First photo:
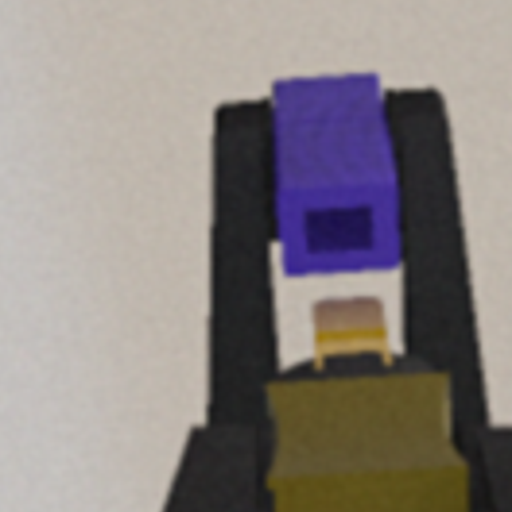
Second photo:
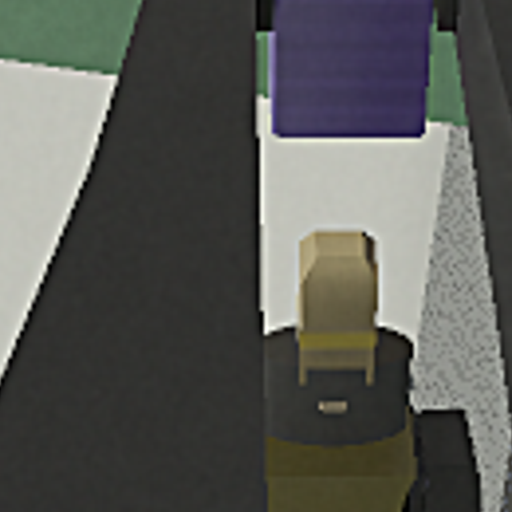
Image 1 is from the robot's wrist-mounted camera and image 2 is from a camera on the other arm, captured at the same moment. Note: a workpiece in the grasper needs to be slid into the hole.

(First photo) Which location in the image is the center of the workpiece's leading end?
(347, 311)

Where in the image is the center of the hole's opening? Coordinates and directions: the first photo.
(338, 230)

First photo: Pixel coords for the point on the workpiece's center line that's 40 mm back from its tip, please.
(364, 483)

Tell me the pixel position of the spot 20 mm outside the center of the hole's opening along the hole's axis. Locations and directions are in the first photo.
(347, 313)

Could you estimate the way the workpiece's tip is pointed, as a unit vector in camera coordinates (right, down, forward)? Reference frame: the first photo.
[0.00, -0.49, 0.87]

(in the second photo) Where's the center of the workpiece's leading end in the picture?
(339, 243)

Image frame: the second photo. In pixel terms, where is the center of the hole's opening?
(345, 96)

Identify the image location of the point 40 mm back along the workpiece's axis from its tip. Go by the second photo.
(329, 467)

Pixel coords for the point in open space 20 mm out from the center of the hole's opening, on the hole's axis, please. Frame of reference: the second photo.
(339, 246)

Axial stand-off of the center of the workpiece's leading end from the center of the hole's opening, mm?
19.5 mm

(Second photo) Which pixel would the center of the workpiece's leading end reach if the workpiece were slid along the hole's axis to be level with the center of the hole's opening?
(345, 97)

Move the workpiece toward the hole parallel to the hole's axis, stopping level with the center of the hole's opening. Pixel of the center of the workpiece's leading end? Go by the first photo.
(339, 230)

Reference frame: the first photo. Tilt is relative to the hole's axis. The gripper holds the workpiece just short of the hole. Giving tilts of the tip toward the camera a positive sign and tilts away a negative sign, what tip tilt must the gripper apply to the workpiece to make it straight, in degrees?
+6.8°

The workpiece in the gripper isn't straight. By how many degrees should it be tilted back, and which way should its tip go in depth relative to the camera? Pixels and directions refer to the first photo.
6.8°, tip toward the camera
